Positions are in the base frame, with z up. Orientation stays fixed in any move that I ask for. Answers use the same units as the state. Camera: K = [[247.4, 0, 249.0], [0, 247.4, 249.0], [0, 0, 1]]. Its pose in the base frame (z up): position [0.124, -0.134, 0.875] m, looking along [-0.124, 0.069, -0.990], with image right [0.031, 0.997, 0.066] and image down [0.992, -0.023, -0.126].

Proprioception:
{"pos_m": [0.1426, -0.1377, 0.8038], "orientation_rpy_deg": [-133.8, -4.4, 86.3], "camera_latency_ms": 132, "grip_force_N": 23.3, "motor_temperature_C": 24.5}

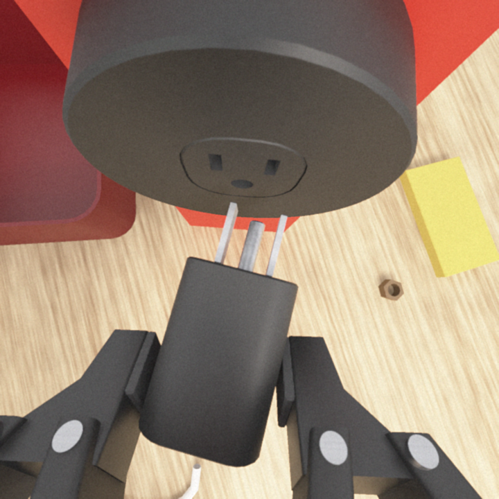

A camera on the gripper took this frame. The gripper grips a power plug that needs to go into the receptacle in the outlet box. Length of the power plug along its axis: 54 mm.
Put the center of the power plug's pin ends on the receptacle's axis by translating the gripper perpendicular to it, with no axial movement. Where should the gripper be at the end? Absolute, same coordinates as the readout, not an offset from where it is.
[0.1421, -0.1428, 0.8117]
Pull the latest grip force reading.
23.3 N
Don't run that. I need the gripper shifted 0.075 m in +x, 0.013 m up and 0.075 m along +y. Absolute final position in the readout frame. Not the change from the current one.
[0.2176, -0.0627, 0.8168]
